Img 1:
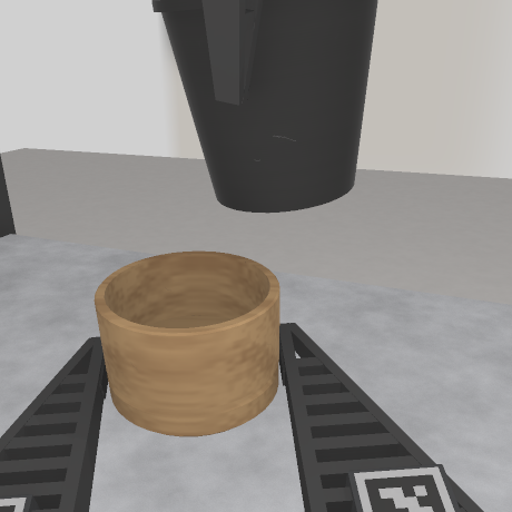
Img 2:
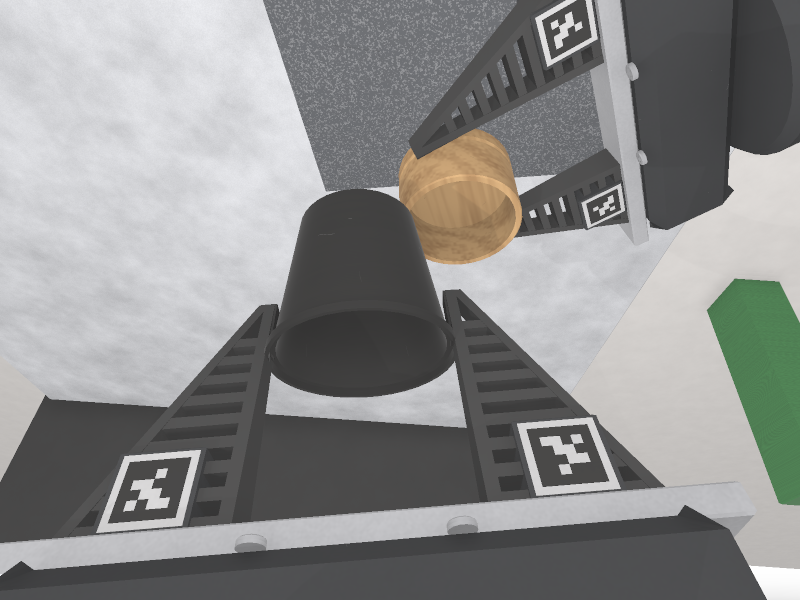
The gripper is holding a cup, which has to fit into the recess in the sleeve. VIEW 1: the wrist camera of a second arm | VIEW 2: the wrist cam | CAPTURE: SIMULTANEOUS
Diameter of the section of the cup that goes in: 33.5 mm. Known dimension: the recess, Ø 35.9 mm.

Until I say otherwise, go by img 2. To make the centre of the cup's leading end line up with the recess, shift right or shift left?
right
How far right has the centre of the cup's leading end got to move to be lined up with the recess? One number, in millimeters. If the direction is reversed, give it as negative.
+32.1
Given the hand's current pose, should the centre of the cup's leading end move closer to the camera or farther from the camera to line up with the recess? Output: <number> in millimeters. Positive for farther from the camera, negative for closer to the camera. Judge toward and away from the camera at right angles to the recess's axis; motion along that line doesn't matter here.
+12.6
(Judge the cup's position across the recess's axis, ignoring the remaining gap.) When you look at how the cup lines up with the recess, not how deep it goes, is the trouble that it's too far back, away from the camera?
No
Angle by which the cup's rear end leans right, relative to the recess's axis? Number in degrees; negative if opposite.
+3
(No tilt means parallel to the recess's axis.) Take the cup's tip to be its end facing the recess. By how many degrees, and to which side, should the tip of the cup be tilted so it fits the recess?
3° to the right
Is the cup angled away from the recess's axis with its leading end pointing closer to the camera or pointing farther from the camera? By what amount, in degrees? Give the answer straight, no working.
closer, 5°
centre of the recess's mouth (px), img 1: (187, 286)
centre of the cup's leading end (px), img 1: (284, 187)
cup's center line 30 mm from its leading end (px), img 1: (273, 51)
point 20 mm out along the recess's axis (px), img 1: (180, 196)
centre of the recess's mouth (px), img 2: (460, 224)
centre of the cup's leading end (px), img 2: (357, 230)
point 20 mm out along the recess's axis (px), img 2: (466, 269)
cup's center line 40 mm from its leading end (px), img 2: (362, 350)
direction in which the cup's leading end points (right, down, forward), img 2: [-0.07, -0.83, 0.55]
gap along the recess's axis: 13.4 mm
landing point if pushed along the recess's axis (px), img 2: (359, 200)
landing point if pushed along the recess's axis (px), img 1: (283, 239)
